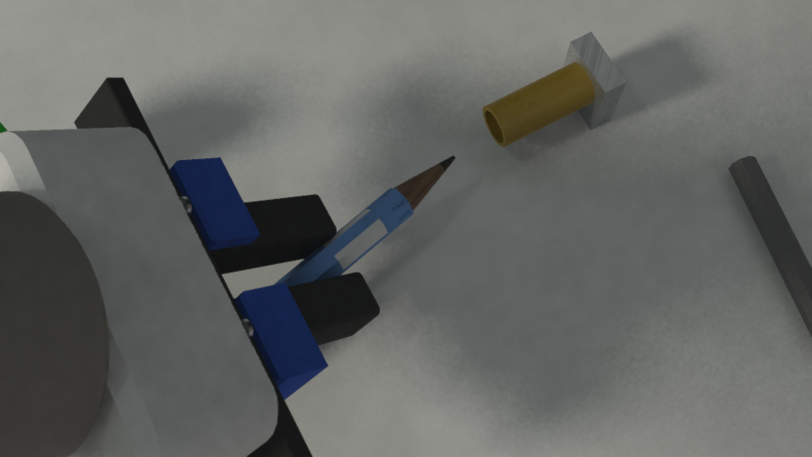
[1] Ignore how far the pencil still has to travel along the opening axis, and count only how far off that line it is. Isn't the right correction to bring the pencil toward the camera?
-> No
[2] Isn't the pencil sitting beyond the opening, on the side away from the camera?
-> No
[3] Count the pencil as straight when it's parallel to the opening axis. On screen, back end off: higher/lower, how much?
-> Lower, 13°
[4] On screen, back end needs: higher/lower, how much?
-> Higher, 13°
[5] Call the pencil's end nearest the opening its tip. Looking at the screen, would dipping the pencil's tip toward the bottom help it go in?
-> Yes
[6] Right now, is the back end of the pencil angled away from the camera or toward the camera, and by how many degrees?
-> Toward the camera, 5 degrees
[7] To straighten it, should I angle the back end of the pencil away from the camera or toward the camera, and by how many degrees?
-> Away from the camera, 5 degrees
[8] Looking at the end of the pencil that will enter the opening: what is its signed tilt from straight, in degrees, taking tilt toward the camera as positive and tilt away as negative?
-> -5°
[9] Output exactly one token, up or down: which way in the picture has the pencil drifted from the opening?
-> down
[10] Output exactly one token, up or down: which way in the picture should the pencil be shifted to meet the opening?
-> up
